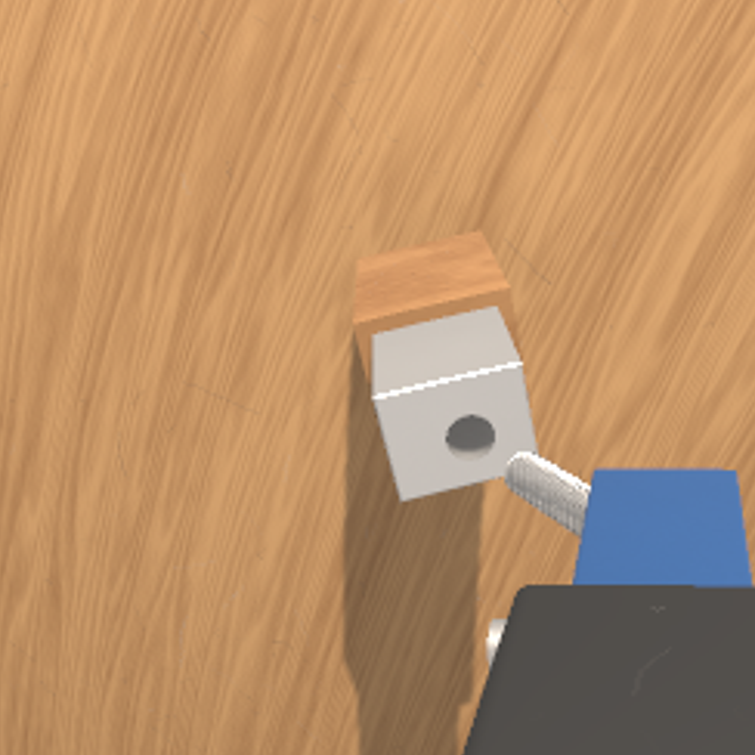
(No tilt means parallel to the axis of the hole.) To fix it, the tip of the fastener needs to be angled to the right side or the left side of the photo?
It needs to be angled to the right side.
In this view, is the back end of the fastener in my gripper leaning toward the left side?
No
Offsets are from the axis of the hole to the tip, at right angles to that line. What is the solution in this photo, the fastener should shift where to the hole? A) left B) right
A
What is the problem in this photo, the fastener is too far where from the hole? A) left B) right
B
